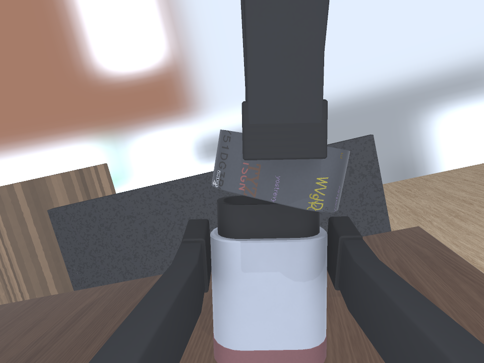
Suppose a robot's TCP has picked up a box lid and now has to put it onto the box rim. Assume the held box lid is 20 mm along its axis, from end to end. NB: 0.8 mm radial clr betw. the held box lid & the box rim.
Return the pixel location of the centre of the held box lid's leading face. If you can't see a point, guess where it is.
(272, 196)
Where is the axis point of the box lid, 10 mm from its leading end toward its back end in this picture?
(277, 168)
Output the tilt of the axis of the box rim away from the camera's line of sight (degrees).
80
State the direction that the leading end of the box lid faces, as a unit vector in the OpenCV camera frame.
[-0.17, 0.98, 0.12]
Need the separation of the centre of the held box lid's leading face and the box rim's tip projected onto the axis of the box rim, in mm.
4.3
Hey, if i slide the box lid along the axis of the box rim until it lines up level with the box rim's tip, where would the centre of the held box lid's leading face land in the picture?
(272, 207)
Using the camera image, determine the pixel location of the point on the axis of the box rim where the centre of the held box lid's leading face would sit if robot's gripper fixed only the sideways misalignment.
(267, 189)
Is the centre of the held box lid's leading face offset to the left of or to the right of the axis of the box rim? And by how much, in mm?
1.8 mm right
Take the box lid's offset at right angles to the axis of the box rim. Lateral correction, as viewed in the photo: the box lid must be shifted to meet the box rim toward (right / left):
Left
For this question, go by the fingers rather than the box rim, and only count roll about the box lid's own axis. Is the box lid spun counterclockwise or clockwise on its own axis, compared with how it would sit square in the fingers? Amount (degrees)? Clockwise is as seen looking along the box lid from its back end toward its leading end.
22° clockwise
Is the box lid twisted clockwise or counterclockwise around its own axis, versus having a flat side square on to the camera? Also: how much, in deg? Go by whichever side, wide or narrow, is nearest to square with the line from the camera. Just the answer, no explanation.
16° clockwise
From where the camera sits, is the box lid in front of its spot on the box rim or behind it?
in front
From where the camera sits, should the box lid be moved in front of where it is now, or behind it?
behind
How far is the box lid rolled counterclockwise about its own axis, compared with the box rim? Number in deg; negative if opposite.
-22
